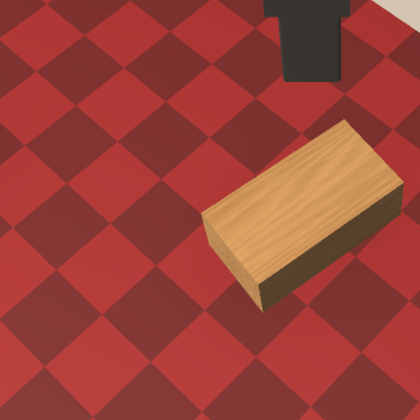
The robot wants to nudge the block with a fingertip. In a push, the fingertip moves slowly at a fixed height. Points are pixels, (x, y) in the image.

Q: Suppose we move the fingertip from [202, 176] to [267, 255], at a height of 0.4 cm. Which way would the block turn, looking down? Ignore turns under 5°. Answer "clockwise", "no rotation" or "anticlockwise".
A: anticlockwise
